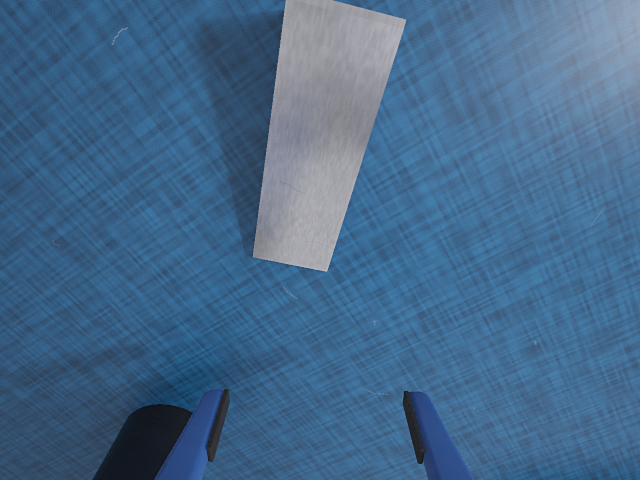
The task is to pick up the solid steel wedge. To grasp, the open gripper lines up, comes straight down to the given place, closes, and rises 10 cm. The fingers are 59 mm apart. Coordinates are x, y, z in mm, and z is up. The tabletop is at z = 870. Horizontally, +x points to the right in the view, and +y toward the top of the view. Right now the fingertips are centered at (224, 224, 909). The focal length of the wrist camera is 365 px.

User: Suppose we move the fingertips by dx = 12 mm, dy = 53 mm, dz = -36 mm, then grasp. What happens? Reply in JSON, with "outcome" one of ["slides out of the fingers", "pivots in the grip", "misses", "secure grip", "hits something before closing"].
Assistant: {"outcome": "hits something before closing"}

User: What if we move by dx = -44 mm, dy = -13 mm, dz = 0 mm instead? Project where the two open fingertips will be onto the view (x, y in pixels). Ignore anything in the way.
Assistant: (110, 421) and (277, 423)
